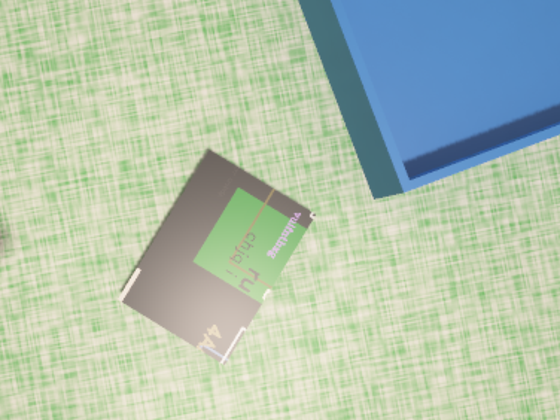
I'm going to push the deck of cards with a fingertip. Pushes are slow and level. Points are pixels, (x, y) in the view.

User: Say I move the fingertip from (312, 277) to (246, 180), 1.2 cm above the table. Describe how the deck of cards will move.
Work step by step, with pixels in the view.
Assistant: In the view, it goes mostly up.
The center of mass is at (216, 256).
The push's line passes right of the center of mass.
Pushing up, right of the center of mass, turns it counterclockwise.
Answer: It slides, and turns counterclockwise by about 40° (seen from above).
